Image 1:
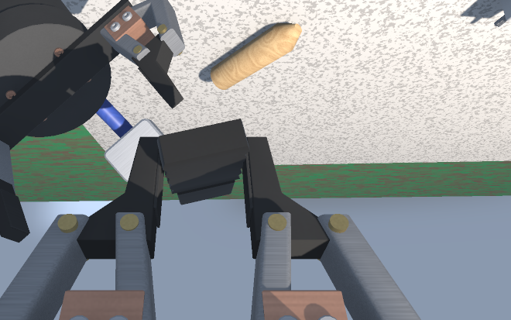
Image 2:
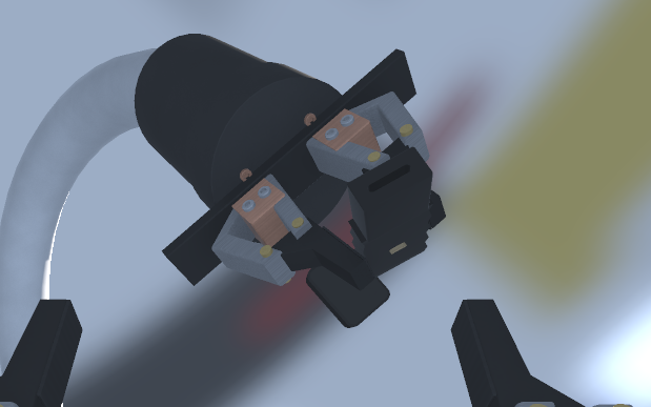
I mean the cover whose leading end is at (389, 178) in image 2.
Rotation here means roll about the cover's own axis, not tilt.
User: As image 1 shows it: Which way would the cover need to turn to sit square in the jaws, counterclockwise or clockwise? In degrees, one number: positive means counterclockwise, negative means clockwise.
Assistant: -13
